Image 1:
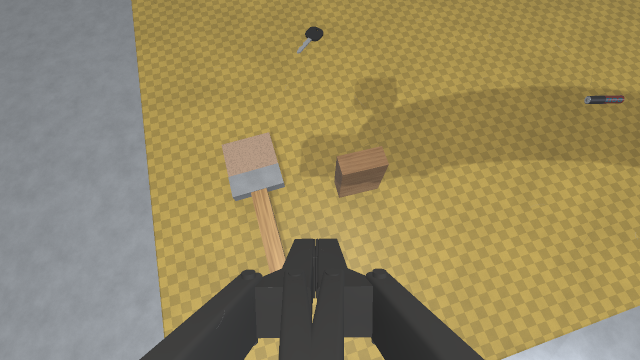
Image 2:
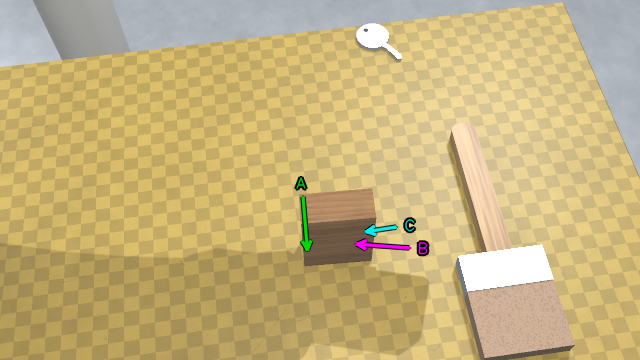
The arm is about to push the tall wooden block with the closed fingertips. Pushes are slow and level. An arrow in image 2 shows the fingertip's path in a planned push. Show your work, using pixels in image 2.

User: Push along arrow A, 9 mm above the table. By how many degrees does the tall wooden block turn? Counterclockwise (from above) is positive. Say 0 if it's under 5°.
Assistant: Center of mass: (336, 229)
Path: (303, 197) to (307, 249)
Looking along the push, its line passes 21 mm right of the center of mass.
Pushing on the right turns it counterclockwise.
Answer: 38
